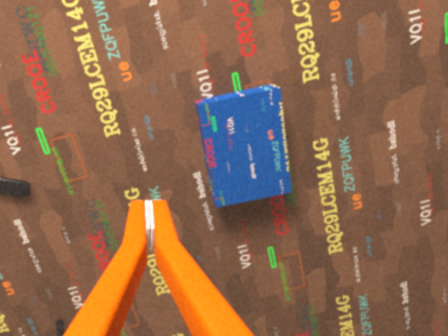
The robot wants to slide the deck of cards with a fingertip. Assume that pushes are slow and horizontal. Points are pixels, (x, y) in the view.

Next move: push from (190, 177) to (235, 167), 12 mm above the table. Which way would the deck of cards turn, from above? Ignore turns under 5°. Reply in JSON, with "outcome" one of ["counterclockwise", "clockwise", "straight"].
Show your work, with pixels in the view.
In the view, it goes mostly right.
The center of mass is at (243, 146).
The push's line passes below the center of mass.
Pushing right, below the center of mass, turns it counterclockwise.
Answer: {"outcome": "counterclockwise"}
